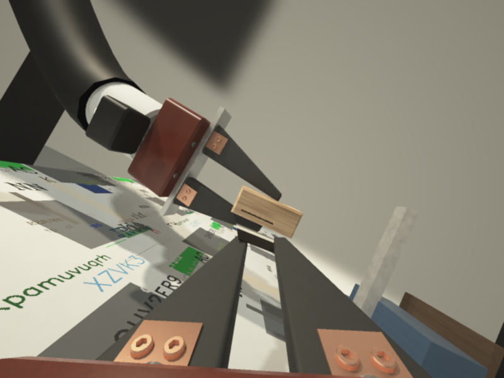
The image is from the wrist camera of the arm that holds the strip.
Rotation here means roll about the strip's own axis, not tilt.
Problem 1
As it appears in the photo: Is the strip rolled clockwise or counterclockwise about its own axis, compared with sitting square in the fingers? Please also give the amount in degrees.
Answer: clockwise, 24 degrees
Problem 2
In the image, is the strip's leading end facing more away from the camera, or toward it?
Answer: away
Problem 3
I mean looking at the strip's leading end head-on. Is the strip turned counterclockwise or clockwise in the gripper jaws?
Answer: counterclockwise
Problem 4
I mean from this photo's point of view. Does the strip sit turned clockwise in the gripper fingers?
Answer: yes
